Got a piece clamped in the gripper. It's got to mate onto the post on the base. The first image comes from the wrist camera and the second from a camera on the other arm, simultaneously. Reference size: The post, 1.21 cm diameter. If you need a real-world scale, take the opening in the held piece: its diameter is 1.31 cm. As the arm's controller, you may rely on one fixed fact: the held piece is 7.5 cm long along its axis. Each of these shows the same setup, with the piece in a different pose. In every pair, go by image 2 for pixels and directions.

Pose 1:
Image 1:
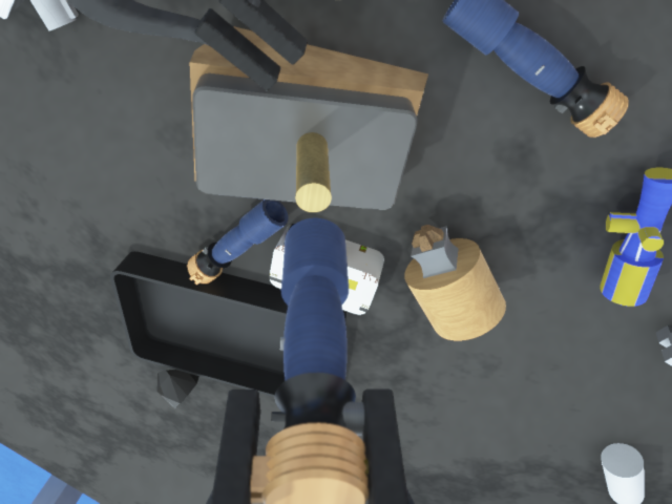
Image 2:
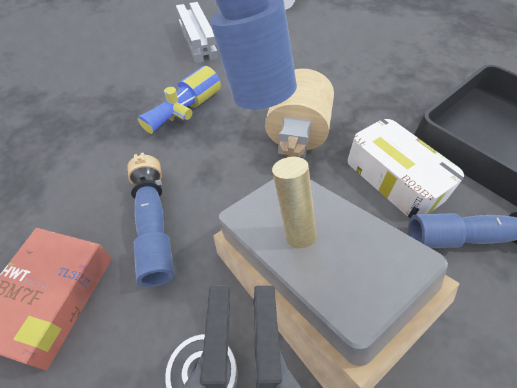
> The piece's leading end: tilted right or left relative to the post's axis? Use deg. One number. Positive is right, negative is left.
2

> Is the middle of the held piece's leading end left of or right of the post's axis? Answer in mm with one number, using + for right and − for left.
-4

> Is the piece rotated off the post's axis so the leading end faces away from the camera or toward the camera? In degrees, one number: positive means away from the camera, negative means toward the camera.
3

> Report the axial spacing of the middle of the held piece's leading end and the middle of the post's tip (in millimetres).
29 mm

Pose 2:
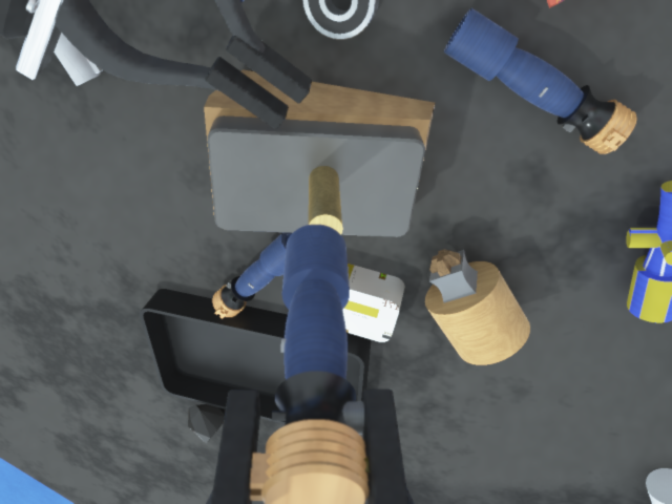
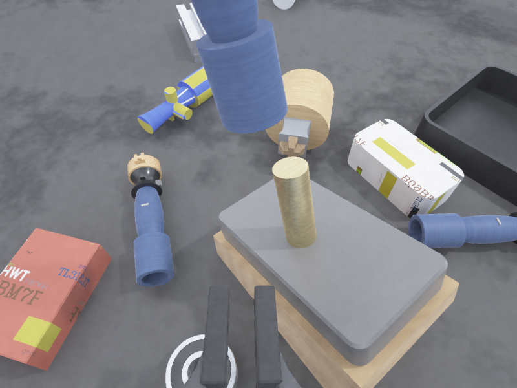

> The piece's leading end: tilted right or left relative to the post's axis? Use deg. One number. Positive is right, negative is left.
2

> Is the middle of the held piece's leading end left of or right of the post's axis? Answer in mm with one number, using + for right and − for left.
-7

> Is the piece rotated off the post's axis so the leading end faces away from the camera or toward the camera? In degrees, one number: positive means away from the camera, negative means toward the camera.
2

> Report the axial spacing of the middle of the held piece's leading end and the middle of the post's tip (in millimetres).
26 mm
